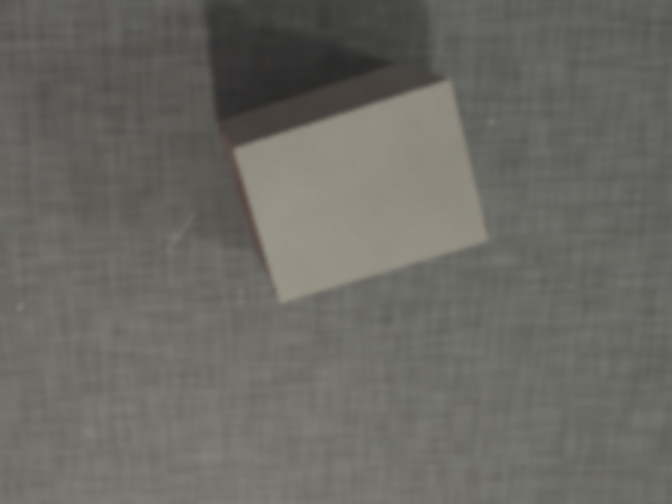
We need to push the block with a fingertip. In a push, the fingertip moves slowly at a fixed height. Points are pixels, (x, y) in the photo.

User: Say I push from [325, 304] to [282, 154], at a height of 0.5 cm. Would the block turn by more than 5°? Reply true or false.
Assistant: true
